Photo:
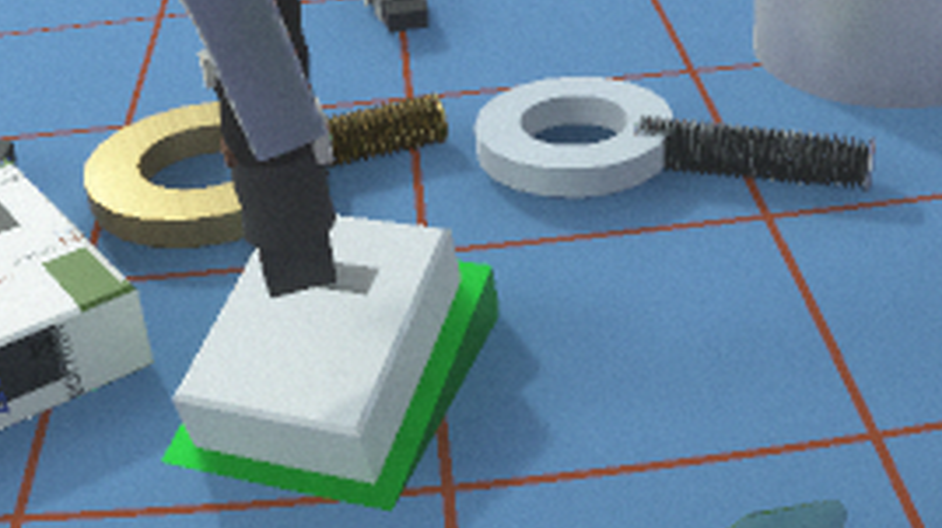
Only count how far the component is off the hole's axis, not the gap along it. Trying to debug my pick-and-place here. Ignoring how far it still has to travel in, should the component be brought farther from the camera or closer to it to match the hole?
Farther
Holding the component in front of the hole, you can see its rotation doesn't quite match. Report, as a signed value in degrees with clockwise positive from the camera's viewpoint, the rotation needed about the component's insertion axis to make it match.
+36 degrees
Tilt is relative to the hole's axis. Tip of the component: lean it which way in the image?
Right
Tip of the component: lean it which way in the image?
Right
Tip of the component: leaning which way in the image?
Left
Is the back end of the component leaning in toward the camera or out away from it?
away
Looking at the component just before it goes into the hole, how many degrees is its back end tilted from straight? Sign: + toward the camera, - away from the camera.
-5°
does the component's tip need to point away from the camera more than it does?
yes
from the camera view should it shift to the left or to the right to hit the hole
to the right
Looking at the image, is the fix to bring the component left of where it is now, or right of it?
The fix is to bring it right.
